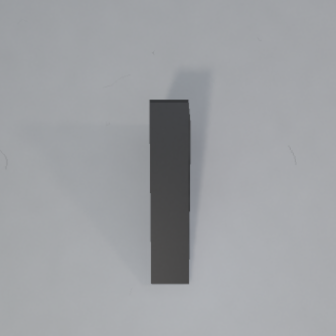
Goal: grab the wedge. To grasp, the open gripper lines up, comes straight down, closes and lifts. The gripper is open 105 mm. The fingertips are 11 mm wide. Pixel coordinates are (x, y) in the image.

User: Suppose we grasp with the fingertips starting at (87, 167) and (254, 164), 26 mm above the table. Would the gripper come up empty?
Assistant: No
